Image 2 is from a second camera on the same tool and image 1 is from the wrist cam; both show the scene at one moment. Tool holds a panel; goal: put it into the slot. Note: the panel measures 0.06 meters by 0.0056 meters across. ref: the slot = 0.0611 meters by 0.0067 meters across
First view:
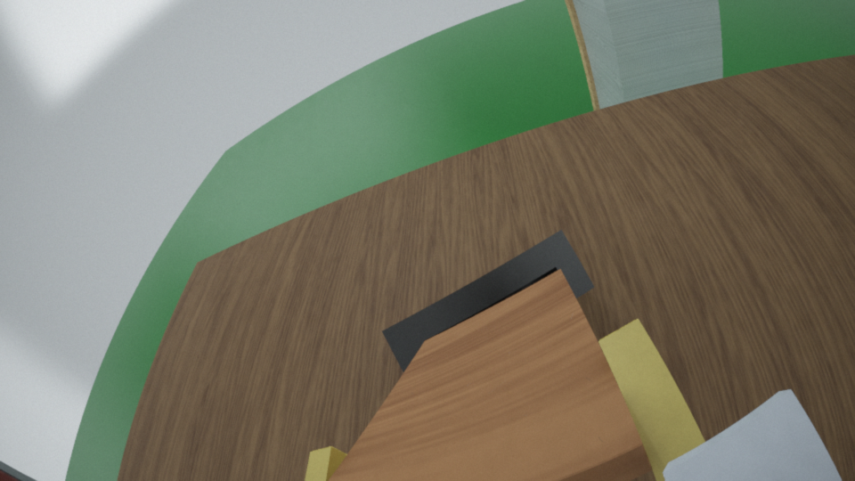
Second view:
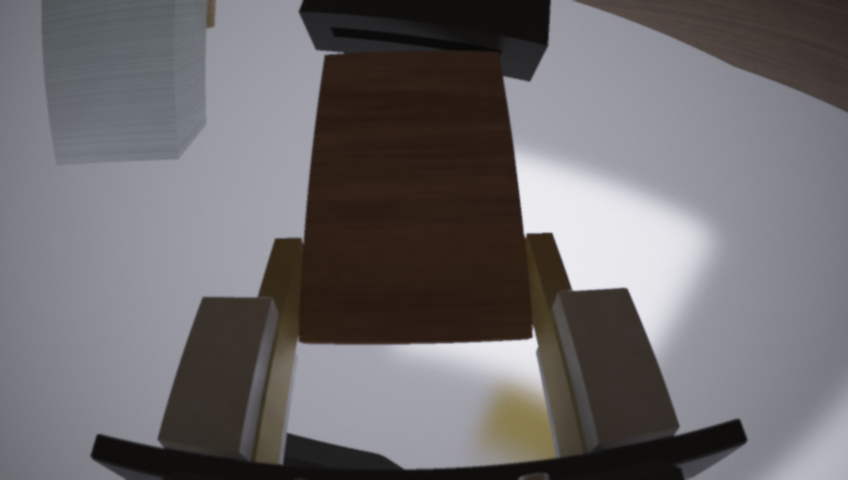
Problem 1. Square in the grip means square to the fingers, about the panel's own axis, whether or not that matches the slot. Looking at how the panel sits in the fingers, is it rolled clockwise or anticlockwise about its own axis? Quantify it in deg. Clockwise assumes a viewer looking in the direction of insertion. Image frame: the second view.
0°

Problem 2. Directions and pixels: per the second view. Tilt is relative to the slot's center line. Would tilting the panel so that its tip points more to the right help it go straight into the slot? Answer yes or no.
yes

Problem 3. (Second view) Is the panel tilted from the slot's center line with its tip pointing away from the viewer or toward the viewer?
Away

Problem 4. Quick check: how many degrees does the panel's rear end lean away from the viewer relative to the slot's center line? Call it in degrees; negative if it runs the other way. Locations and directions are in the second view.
-15

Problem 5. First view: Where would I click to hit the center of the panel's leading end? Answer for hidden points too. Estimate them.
(493, 313)

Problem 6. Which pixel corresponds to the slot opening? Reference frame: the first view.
(494, 312)

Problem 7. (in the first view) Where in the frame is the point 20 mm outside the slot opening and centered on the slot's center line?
(493, 314)

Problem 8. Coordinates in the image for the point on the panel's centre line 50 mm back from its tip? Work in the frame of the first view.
(478, 379)

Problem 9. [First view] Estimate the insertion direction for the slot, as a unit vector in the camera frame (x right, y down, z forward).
[0.20, 0.15, 0.97]

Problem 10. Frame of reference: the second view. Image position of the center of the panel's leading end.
(411, 55)

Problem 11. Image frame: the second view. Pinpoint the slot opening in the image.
(414, 40)

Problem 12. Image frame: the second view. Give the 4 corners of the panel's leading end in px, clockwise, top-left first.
(324, 54), (498, 51), (496, 62), (327, 64)

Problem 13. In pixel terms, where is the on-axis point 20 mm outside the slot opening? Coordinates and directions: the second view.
(403, 89)

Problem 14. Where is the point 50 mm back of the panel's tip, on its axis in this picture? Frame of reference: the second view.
(413, 183)

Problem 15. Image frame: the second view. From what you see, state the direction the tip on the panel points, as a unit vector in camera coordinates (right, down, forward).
[-0.02, -0.95, 0.32]

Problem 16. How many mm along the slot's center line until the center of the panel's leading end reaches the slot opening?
6.6 mm

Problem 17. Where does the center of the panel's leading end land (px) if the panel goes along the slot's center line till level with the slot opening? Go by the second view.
(415, 40)

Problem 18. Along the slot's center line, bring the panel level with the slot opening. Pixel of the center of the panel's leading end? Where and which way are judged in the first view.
(493, 313)

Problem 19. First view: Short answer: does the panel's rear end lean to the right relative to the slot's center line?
No
